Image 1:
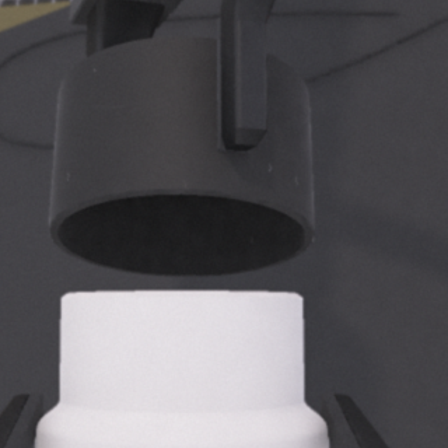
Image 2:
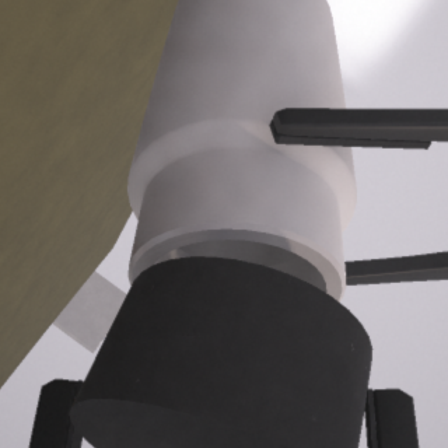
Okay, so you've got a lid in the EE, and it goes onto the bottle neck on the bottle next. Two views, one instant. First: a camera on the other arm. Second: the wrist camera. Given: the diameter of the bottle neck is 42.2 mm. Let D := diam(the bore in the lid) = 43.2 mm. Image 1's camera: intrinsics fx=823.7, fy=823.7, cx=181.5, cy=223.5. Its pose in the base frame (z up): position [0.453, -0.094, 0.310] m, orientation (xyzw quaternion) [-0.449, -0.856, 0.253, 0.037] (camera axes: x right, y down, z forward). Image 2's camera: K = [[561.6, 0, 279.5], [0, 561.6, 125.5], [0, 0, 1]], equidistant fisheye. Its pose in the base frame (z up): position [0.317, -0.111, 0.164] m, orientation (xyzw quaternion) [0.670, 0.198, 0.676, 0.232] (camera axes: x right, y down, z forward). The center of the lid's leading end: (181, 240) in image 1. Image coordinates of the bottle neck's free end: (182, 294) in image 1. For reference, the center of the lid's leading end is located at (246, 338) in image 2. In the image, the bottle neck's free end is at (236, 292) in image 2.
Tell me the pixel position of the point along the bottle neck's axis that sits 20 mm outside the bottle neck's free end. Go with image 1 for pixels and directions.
(182, 182)
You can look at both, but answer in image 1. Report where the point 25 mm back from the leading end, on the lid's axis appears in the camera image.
(183, 112)
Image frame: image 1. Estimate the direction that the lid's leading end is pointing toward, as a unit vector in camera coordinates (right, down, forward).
[-0.02, 0.94, -0.34]
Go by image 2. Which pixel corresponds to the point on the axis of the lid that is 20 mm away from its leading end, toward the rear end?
(216, 434)
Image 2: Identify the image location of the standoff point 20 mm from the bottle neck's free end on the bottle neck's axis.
(231, 388)
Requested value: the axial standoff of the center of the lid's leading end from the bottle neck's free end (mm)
9 mm
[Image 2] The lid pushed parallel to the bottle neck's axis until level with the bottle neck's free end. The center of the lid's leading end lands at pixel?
(248, 295)
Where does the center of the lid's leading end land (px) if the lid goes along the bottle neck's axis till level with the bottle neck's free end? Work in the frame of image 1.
(181, 294)
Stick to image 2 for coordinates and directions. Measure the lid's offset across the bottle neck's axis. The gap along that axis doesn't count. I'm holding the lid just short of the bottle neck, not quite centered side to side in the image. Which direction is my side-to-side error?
Rightward.
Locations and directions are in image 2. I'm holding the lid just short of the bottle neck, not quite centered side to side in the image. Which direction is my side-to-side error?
Rightward.
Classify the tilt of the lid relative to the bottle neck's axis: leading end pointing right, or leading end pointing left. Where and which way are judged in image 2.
right
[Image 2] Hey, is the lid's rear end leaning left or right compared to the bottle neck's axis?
left
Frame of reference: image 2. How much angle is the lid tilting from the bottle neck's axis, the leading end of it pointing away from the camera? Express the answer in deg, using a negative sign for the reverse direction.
+4
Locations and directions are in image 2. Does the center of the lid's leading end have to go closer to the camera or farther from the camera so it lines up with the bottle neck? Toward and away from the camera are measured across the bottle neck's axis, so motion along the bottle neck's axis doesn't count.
closer
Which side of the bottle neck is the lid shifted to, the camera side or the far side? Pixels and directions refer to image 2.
The far side, 1 mm.
